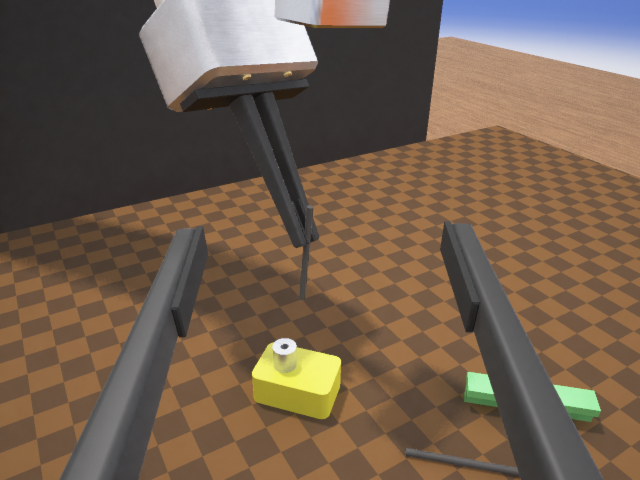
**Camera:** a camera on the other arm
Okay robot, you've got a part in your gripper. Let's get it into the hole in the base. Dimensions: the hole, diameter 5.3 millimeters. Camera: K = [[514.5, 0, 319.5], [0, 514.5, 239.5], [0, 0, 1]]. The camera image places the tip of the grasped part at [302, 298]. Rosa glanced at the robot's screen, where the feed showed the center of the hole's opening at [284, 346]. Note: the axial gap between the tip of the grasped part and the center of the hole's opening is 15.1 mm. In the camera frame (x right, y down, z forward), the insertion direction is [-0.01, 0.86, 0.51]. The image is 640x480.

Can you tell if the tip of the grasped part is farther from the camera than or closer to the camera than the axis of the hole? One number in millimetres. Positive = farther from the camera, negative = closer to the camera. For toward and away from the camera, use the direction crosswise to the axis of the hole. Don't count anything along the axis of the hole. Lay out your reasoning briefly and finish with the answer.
Tip at [302, 298], hole at [284, 346]
Gap along the axis ≈ 15.1 mm
Pushed straight in, it lands at [302, 315]
Its miss has a component of 30.2 px farther from the camera
Scale that way ≈ 0.99 px/mm
Offset = 30.2 / 0.99 = 30.5 mm
Answer: 30.5

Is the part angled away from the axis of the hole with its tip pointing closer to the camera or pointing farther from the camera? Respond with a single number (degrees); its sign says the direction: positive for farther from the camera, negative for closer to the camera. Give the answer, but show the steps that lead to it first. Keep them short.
Tip at [302, 298]
50 mm back along its center line: [307, 232]
If it were straight, that would be at [301, 235]
The difference has a component of 2.9 px farther from the camera
At about 0.79 px/mm, that's 2.9 / 0.79 = 3.7 mm
Its top leans asin(3.7 / 50) = 4° that way, so its tip points closer to the camera
Answer: -4

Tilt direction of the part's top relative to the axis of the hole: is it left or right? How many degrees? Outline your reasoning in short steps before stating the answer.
Tip at [302, 298]
50 mm back along its center line: [307, 232]
If it were straight, that would be at [301, 235]
The difference has a component of 6.4 px right
At about 1.57 px/mm, that's 6.4 / 1.57 = 4.1 mm
Its top leans asin(4.1 / 50) = 5° that way, so its tip points left
Answer: Right, 5°
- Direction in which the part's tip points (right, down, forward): [-0.09, 0.89, 0.44]
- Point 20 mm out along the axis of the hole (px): [283, 322]
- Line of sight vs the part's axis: 57°
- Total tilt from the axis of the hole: 6°
